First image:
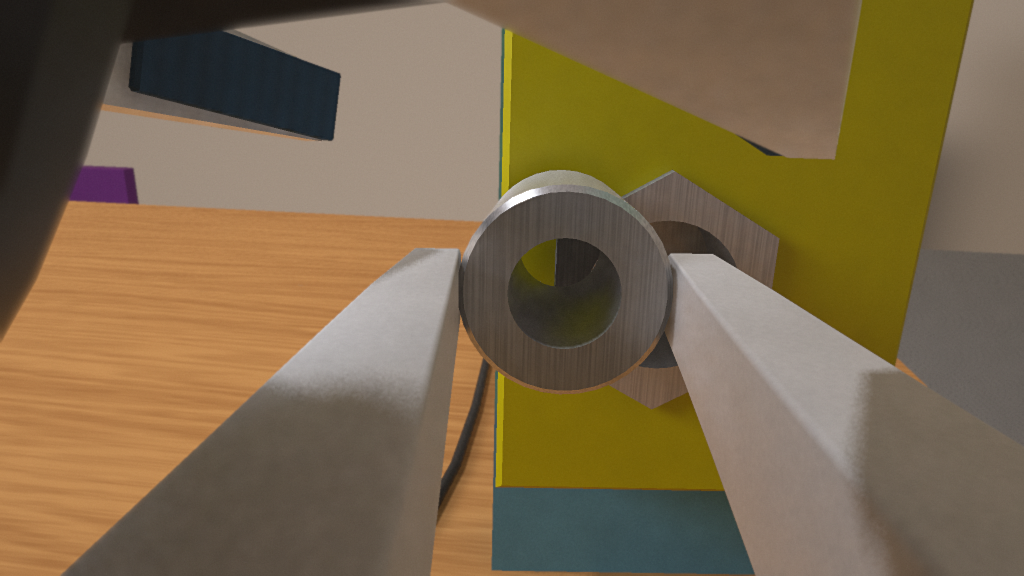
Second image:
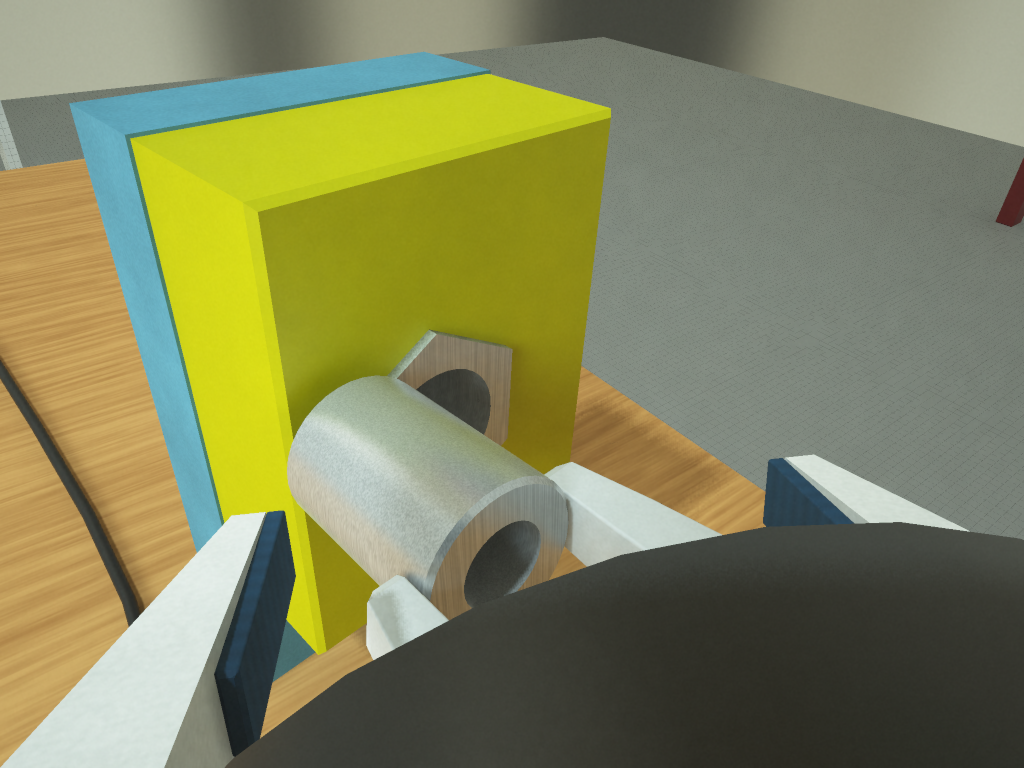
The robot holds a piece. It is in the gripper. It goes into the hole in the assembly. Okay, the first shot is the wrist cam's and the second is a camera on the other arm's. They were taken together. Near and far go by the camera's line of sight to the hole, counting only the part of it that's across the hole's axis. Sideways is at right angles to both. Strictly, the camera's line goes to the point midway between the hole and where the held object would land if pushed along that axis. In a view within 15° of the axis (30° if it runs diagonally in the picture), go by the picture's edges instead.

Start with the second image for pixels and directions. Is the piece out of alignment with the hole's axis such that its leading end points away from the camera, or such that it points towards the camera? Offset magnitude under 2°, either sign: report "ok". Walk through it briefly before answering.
If it were straight, the piece would be seen about 50° from end-on
It's seen about 44° from end-on
Its tail end leans 50 - 44 = 6° towards the camera, so its leading end points away from the camera
=> Away
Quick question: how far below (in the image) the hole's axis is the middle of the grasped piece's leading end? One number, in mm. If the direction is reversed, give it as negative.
13.2
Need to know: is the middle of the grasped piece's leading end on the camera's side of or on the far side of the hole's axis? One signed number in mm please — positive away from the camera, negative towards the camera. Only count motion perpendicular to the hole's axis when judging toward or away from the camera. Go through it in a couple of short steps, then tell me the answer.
The second image: leading end at [361, 449], hole at [438, 435]
The first image: leading end at [559, 247], hole at [662, 297]
Let g be the gap along the axis, d the offset away from the second image's camera, and s the offset downward in the second image
s ≈ 13.2 mm
In the second image it looks -12.0 mm out along the axis: 0.81 g + 0.59 d - 0.03 s = -12.0
In the first image it looks -22.3 mm out along the axis: 0.38 g + 0.93 d - 0.03 s = -22.3
Solving: g = 4.0 mm, d = -25.2 mm
=> -25.2
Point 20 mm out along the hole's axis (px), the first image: [683, 326]
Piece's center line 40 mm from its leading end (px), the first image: [563, 284]
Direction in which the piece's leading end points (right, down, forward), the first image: [0.06, -0.23, 0.97]
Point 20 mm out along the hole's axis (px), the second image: [493, 475]
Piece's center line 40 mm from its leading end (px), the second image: [477, 544]
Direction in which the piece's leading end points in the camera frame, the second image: [-0.67, -0.38, 0.64]
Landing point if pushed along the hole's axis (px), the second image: [349, 440]
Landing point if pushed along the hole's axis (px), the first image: [558, 243]
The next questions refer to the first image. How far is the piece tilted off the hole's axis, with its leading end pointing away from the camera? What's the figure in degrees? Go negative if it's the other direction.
6
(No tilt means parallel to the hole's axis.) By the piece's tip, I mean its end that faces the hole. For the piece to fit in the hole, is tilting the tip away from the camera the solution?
No
